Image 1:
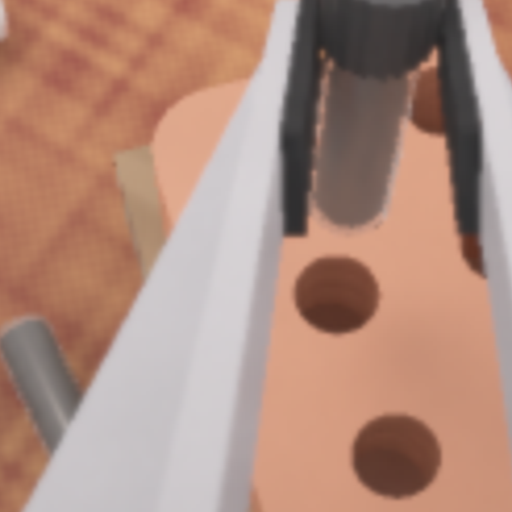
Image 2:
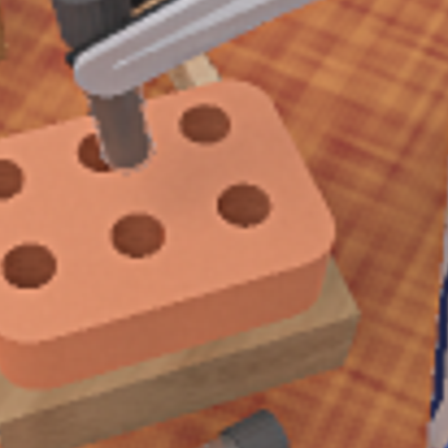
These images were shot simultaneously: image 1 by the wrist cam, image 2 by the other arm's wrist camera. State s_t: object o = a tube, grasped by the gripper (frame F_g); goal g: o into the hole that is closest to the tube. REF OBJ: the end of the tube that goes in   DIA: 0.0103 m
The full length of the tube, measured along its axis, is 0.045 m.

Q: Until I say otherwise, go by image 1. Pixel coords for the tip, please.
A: (347, 204)
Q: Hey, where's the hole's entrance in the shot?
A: (336, 294)
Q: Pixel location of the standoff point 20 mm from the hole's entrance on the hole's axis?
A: (345, 238)
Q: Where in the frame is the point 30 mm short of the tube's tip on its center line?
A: (373, 51)
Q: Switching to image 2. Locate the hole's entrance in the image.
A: (138, 235)
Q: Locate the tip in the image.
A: (129, 155)
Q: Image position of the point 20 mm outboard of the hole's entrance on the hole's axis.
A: (137, 178)
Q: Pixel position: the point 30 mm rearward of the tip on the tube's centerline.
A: (101, 42)
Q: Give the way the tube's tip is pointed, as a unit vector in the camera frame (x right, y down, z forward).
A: [0.16, 0.50, 0.85]
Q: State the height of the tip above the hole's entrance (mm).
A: 27.5 mm
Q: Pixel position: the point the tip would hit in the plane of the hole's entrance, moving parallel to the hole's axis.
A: (131, 235)
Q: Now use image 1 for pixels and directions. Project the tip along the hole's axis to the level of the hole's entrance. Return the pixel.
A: (335, 284)
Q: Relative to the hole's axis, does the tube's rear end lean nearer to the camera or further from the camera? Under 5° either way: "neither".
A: Further
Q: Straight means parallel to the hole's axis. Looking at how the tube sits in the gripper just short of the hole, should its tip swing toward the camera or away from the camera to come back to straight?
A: Its tip should swing 9° away from the camera.
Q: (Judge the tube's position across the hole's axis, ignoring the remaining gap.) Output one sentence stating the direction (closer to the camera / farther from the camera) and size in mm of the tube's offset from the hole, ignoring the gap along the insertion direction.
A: The tube is 1.4 mm farther from the camera.
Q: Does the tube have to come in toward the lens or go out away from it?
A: in
